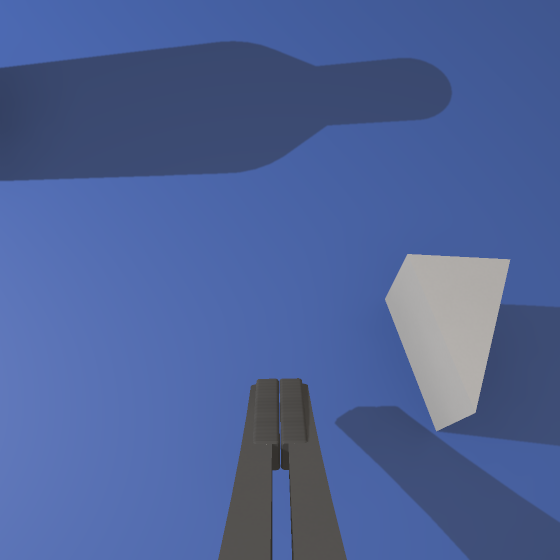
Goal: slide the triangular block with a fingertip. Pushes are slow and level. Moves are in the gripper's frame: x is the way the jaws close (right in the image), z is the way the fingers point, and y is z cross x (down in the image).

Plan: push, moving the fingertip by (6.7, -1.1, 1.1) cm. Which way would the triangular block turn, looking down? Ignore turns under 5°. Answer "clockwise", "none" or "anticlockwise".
anticlockwise

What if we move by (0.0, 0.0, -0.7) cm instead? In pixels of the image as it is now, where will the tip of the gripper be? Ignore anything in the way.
(279, 404)

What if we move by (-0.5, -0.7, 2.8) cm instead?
(263, 331)
